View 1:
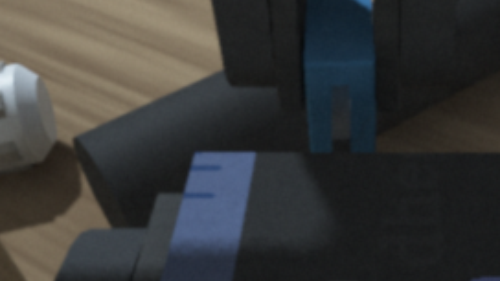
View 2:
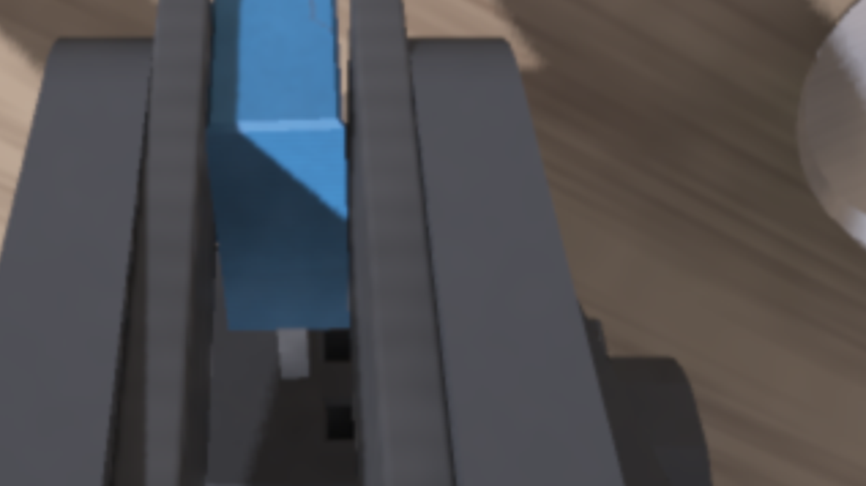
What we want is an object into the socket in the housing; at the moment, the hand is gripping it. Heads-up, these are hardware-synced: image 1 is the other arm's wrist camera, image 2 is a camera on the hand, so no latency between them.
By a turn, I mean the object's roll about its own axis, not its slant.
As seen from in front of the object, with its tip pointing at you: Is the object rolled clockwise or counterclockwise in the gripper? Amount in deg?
0°

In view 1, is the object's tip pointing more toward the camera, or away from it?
toward

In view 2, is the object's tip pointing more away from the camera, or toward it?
away
